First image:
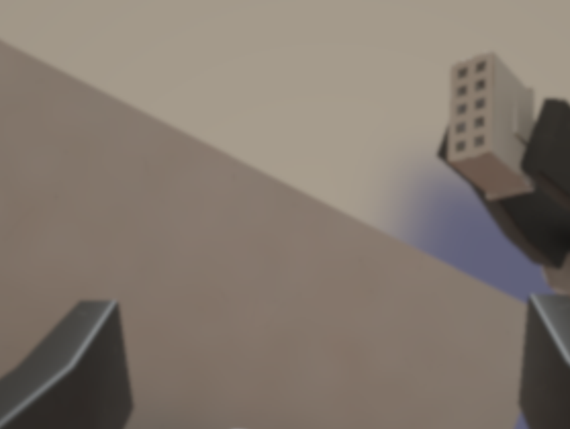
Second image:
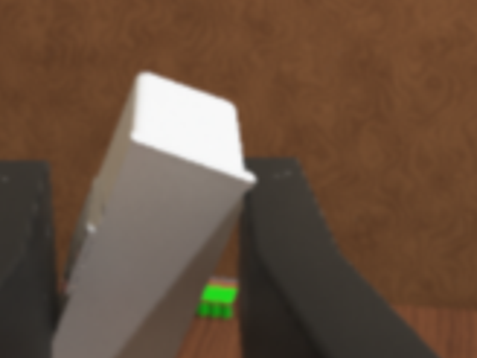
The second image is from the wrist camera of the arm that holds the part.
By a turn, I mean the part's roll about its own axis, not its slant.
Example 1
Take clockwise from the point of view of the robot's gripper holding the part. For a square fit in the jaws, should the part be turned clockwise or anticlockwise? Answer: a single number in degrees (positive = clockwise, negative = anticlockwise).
-22
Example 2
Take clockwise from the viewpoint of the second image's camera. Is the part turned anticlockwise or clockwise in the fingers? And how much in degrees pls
22° clockwise
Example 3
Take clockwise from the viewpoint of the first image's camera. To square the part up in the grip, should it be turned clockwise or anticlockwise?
Clockwise
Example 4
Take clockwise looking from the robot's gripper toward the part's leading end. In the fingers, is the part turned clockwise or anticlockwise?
Clockwise
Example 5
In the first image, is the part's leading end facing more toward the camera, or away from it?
Toward
